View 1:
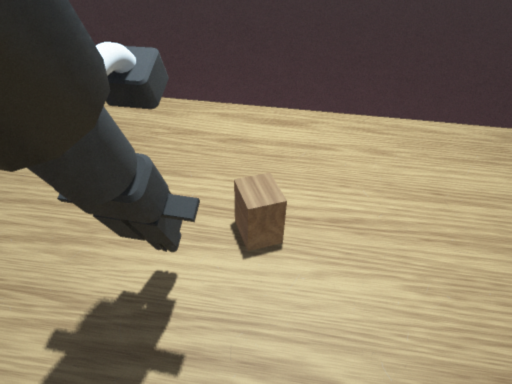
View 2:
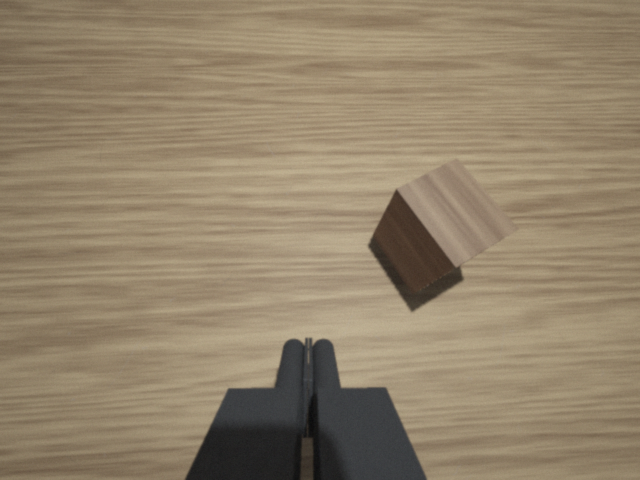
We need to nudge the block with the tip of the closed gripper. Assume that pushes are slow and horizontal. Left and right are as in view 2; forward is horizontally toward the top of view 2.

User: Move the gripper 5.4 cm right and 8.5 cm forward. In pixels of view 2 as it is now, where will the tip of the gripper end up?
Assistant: [412, 186]

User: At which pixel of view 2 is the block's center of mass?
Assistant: [432, 232]

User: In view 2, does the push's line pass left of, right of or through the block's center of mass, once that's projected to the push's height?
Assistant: Left of it

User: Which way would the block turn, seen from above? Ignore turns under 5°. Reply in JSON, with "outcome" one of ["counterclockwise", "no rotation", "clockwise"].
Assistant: {"outcome": "clockwise"}
